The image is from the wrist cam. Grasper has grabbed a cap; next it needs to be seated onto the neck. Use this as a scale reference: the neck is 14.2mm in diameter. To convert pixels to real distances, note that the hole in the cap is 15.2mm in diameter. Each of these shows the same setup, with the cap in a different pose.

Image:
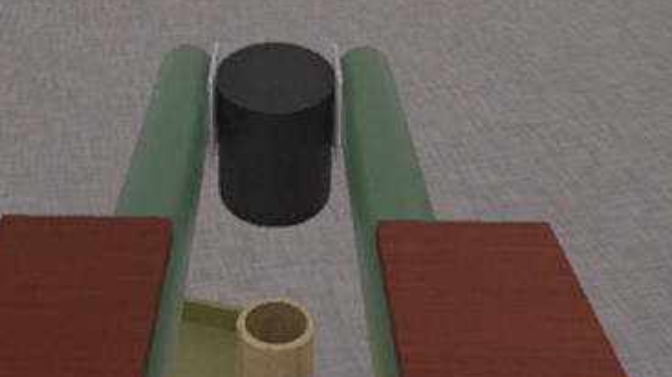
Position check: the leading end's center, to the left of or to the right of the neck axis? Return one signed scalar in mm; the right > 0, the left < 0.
-0.5
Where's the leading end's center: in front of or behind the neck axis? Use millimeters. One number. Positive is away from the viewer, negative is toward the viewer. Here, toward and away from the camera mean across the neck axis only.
3.5

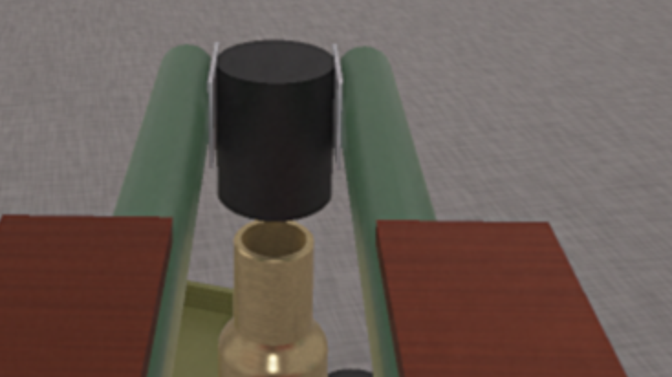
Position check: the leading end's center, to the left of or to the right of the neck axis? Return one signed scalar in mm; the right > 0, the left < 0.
0.0
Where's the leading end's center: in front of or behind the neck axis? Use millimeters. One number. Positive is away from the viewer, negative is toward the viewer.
0.0

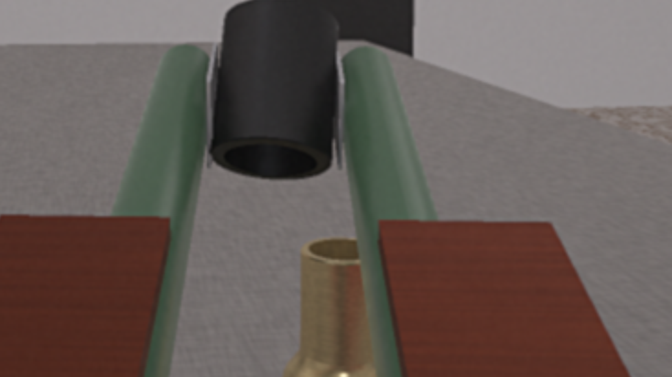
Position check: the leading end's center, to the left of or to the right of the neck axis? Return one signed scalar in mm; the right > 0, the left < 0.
-12.0
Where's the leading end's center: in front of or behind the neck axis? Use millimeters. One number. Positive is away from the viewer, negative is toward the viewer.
-6.4

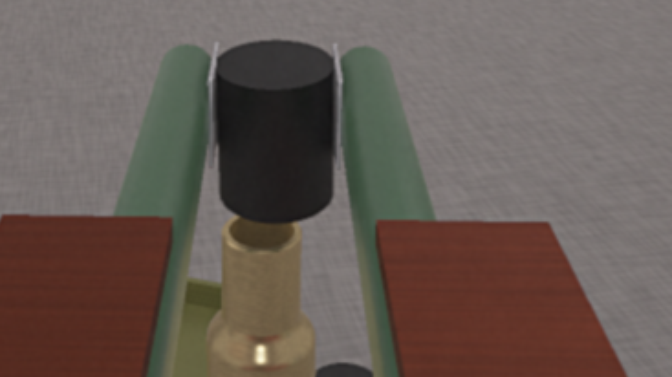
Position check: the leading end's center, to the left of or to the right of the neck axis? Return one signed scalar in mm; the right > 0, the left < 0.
2.5
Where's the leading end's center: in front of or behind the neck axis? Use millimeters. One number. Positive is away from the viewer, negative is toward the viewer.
-0.1

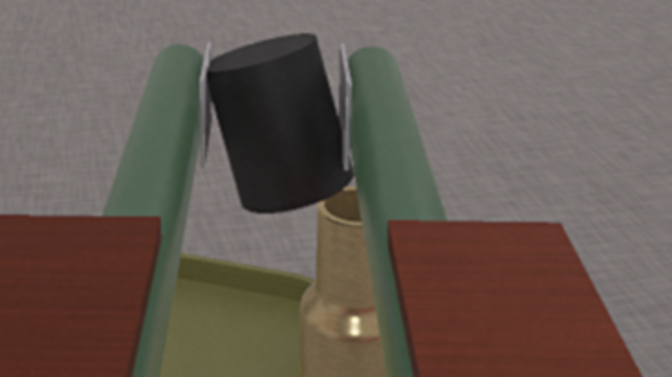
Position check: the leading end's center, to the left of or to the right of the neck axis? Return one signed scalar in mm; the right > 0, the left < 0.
-10.3
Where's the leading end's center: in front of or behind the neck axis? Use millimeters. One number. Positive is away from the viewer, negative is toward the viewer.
-9.7

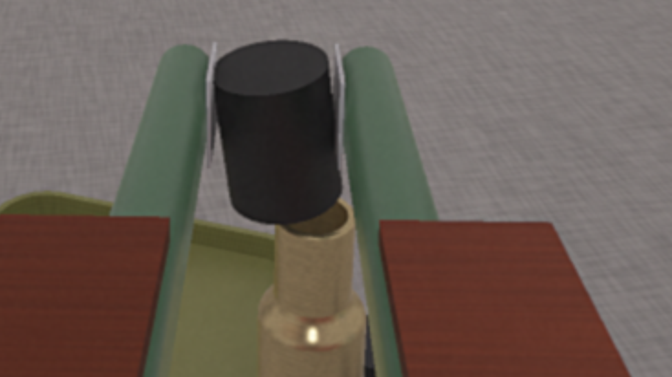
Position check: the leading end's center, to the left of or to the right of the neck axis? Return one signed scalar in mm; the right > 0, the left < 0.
-5.3
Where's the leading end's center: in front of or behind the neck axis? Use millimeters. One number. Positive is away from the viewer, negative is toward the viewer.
0.2
